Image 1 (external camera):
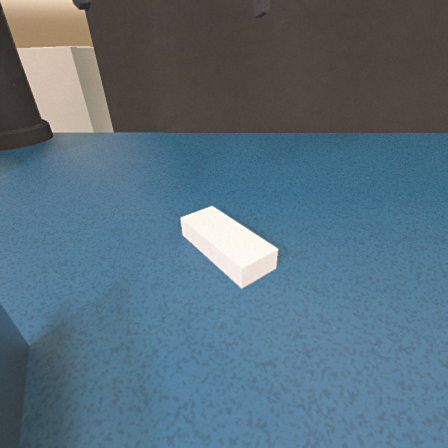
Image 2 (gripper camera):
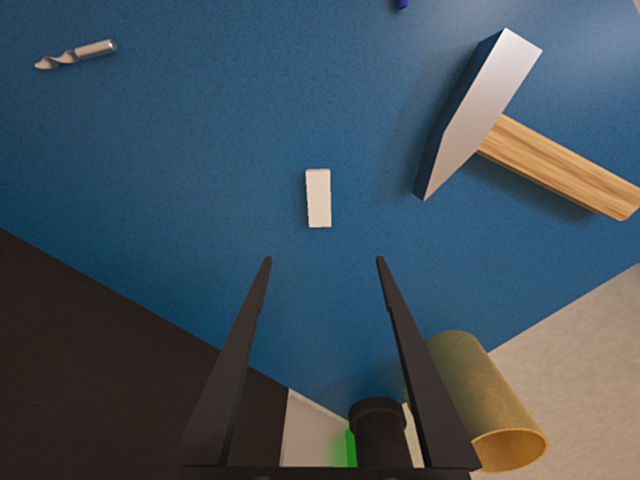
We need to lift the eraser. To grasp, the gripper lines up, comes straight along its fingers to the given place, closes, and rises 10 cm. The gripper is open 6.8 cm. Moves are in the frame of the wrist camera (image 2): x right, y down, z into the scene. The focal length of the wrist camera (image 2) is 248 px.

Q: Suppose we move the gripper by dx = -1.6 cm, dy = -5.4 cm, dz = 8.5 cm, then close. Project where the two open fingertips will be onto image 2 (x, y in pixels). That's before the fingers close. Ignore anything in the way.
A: [271, 197] and [340, 197]

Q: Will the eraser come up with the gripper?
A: Yes

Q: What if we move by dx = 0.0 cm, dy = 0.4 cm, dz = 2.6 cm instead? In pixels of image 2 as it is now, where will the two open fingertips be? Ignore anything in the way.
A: [278, 261] and [368, 261]

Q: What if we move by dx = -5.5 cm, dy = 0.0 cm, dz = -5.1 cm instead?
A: [127, 267] and [278, 267]
